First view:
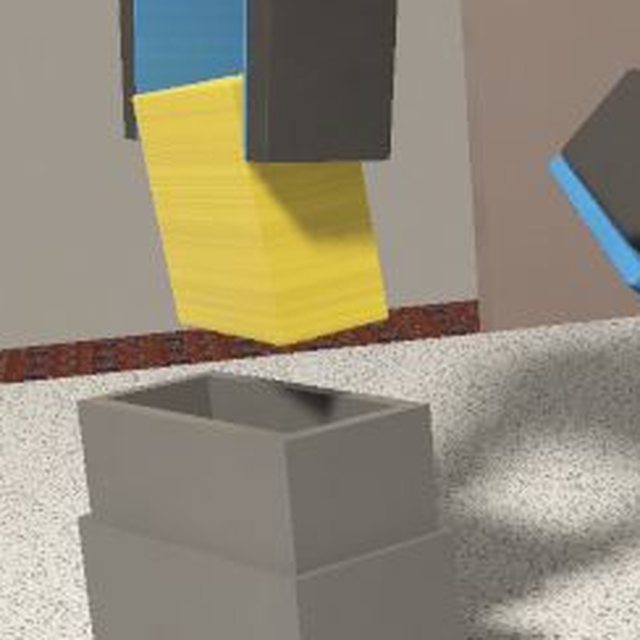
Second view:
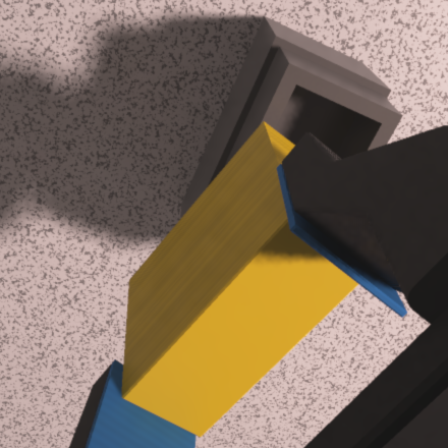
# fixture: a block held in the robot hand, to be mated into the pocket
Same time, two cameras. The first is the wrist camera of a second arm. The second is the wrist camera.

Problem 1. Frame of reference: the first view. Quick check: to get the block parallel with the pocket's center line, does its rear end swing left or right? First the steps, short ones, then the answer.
Leading end at (277, 322)
30 mm back along its center line: (246, 160)
If it were straight, that would be at (262, 158)
The difference has a component of 16.2 px left
At about 5.5 px/mm, that's 16.2 / 5.5 = 2.9 mm
Its rear end leans asin(2.9 / 30) = 6° that way, so its leading end points right
So: Right
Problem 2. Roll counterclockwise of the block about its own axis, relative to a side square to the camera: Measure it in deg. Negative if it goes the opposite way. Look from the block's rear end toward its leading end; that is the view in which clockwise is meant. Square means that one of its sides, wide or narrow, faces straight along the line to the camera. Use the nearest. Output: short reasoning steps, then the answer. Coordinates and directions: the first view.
Across its leading end, its midline runs from (227, 335) to (327, 309)
Square to the camera, that would run from (224, 332) to (331, 311)
So it's rolled about 21° counterclockwise
So: 21
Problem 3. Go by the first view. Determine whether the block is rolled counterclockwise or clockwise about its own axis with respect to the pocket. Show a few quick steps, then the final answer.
Across its leading end, its midline runs from (227, 335) to (327, 309)
Matched to the pocket, that would run from (234, 335) to (319, 309)
So it's rolled about 15° clockwise
So: Clockwise
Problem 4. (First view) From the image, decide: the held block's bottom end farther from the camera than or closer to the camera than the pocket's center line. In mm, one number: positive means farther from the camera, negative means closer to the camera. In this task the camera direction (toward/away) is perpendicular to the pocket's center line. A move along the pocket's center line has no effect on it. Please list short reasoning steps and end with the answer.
The first view: leading end at (277, 322), pocket at (244, 401)
The second view: leading end at (225, 226), pocket at (288, 203)
Let g be the gap along the axis, d the offset away from the first view's camera, and s the offset to the right in the first view
s ≈ 7.5 mm
In the first view it looks 14.1 mm out along the axis: 0.98 g + 0.19 d = 14.1
In the second view it looks -16.7 mm across the axis (right is positive): -0.98 d - 0.21 s = -16.7
Solving: g = 11.4 mm, d = 15.4 mm
So: 15.4
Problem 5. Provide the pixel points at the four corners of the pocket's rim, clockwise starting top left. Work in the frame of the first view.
(104, 398), (207, 375), (398, 405), (288, 434)
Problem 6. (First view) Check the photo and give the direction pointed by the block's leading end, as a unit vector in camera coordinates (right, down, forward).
[0.18, 0.94, 0.30]
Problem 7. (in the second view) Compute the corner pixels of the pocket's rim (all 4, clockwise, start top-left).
(296, 84), (382, 123), (282, 304), (204, 275)
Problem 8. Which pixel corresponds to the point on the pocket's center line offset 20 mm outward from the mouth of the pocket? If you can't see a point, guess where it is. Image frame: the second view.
(298, 235)
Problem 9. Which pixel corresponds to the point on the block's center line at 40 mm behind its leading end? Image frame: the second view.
(240, 323)
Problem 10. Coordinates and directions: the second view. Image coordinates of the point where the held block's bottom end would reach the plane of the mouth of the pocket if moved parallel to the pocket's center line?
(223, 208)
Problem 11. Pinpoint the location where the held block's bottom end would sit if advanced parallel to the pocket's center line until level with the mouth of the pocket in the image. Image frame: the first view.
(283, 382)
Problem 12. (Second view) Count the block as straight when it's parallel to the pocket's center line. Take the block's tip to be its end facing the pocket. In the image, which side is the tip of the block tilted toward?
Left
